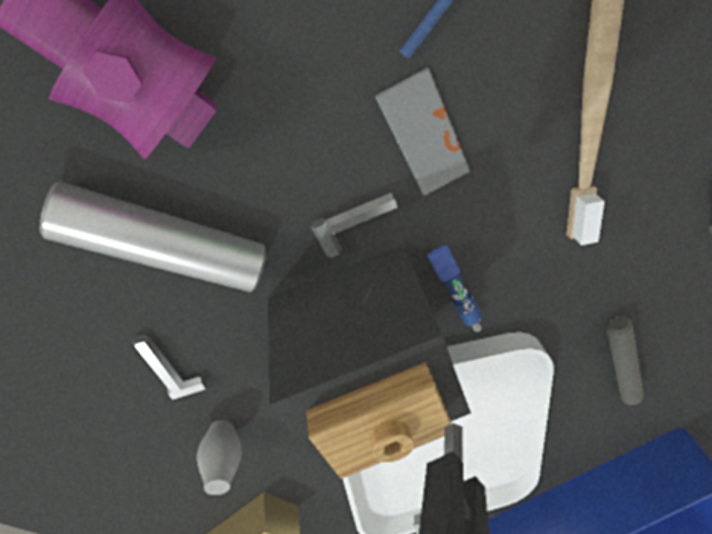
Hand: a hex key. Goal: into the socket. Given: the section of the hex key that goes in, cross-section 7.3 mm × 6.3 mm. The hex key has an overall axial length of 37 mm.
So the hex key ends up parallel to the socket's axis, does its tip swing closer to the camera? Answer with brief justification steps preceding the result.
Tip at (453, 429)
10 mm back along its center line: (453, 451)
If it were straight, that would be at (462, 452)
The difference has a component of 2.7 px closer to the camera
At about 1.85 px/mm, that's 2.7 / 1.85 = 1.5 mm
Its rear end leans asin(1.5 / 10) = 9° that way, so its tip points farther from the camera
So: yes
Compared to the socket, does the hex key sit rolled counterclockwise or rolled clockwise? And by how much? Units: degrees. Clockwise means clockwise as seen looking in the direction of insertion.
Hard to tell from this view: somewhere between 5° clockwise and 24° counterclockwise. A closer look or another angle would help.
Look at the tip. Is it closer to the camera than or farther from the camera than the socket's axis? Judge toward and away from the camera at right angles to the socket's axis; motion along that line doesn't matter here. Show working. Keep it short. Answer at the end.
Tip at (453, 429), socket at (394, 449)
Gap along the axis ≈ 8.3 mm
Pushed straight in, it lands at (447, 411)
Its miss has a component of 18.9 px closer to the camera
Scale that way ≈ 1.8 px/mm
Offset = 18.9 / 1.8 = 10.5 mm
So: closer
